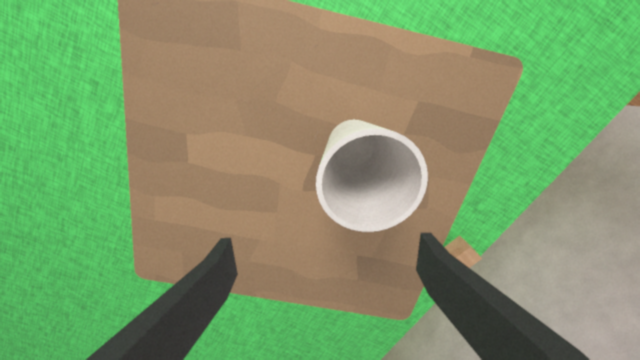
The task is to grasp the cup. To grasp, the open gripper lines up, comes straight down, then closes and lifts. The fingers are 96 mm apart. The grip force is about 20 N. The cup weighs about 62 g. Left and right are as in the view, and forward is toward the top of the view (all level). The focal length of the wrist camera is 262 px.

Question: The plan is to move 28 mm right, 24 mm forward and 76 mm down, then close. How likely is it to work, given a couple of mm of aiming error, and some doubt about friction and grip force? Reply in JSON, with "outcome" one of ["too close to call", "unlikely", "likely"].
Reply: {"outcome": "likely"}
